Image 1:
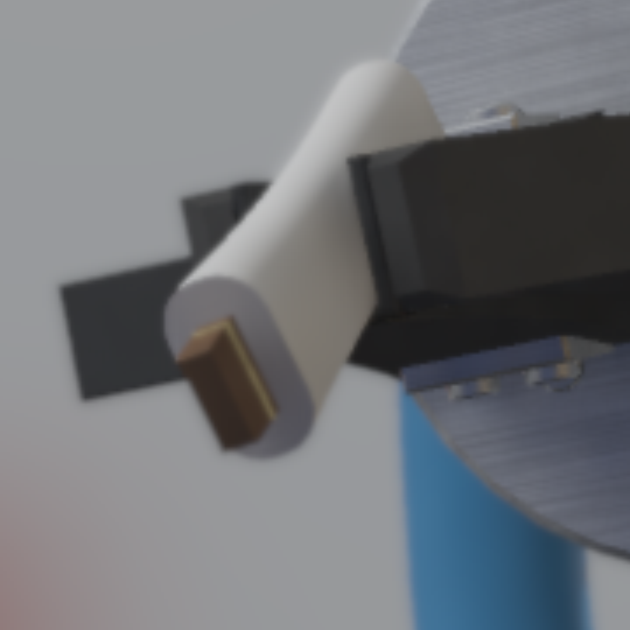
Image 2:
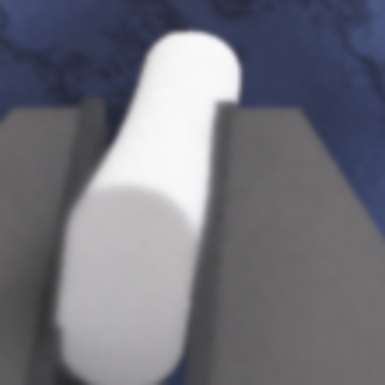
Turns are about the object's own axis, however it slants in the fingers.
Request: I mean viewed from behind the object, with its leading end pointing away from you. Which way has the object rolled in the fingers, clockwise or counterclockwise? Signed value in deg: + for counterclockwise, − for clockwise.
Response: -8
